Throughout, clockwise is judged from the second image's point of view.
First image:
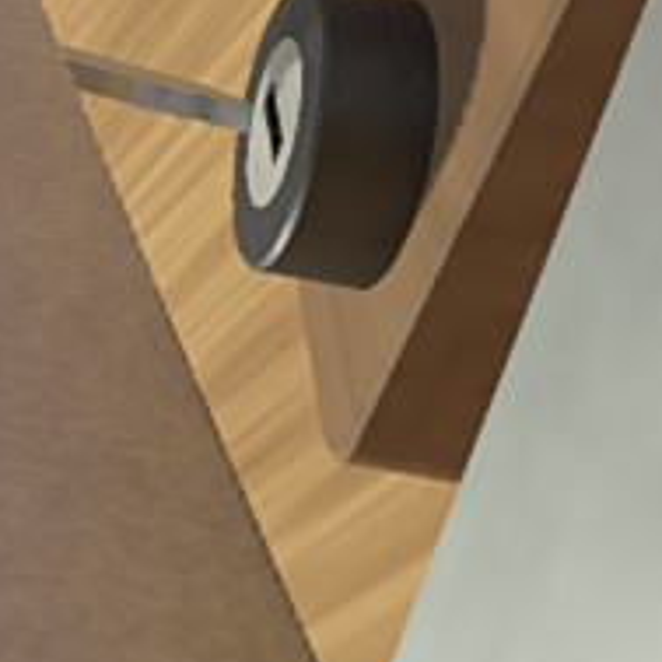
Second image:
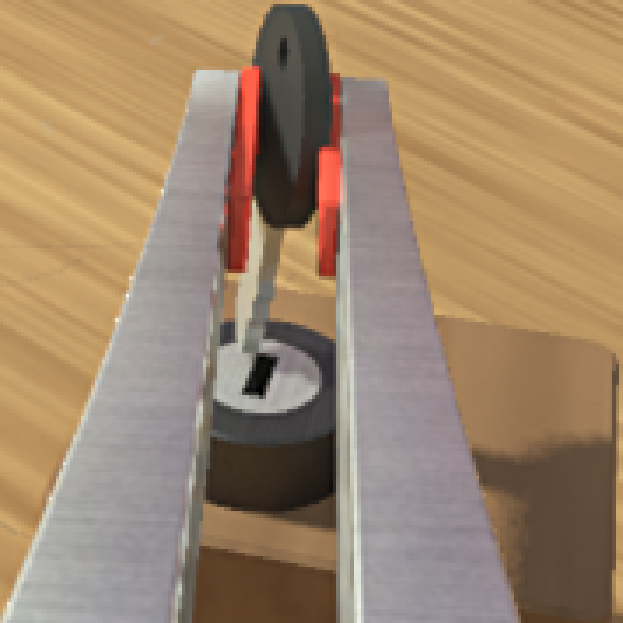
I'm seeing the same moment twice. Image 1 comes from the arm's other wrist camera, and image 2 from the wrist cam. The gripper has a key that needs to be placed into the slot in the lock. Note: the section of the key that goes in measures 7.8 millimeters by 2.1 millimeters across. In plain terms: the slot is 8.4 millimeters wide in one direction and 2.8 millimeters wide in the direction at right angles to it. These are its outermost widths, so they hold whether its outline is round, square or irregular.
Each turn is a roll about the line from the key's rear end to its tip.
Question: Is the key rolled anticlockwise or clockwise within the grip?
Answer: Anticlockwise

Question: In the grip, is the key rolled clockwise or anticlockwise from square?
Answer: Anticlockwise
